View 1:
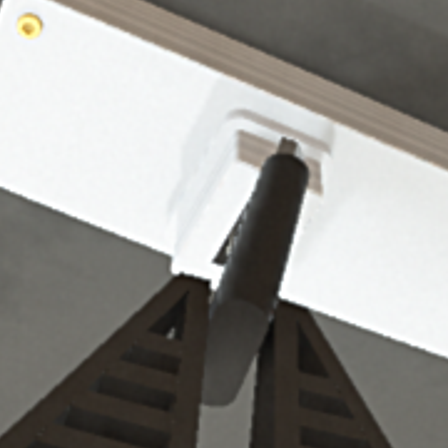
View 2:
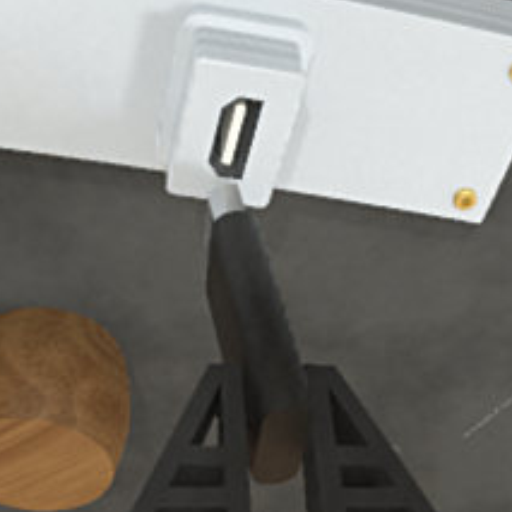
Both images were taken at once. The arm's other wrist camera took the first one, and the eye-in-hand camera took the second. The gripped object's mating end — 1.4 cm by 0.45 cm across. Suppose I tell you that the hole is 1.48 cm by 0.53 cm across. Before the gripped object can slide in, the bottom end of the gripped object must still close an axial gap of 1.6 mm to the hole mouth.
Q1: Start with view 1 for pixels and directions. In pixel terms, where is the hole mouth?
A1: [245, 236]

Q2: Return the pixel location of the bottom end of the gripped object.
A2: [281, 176]

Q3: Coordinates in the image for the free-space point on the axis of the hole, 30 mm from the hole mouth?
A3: [241, 362]

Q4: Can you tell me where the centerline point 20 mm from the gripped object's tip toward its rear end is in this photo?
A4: [260, 245]

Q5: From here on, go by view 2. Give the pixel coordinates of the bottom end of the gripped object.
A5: [219, 215]

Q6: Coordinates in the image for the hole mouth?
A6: [233, 138]

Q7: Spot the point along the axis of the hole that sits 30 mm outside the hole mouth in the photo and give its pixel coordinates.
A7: [239, 276]

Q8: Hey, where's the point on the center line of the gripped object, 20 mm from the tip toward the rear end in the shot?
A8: [244, 307]

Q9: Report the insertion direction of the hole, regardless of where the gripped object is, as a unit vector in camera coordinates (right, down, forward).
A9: [0.09, -0.72, 0.69]

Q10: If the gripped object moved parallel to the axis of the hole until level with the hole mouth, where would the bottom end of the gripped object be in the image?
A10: [219, 208]

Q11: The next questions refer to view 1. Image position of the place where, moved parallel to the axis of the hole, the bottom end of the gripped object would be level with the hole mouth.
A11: [281, 170]

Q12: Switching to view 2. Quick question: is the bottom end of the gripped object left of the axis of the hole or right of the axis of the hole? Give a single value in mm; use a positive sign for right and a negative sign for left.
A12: -3

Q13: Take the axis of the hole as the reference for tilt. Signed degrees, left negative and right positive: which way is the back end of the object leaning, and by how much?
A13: +10°

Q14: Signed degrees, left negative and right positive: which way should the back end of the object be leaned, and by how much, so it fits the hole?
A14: -10°

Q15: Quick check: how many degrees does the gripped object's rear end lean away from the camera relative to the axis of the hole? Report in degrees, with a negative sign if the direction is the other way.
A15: 2

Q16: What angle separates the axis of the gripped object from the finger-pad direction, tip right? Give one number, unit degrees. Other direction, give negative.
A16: -8

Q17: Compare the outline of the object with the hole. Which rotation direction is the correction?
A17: Clockwise

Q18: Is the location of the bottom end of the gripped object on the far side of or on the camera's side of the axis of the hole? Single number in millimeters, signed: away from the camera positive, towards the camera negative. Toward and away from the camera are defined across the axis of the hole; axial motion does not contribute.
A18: 14
